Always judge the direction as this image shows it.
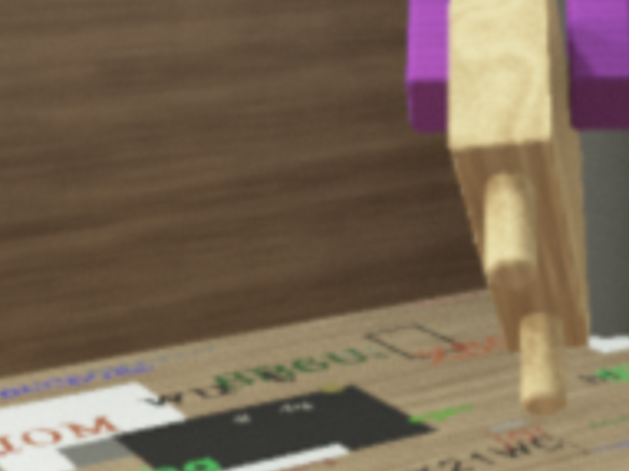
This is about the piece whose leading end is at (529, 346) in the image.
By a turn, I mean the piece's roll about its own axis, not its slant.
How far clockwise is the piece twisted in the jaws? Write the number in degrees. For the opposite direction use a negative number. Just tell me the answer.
-8
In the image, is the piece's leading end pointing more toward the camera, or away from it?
Toward
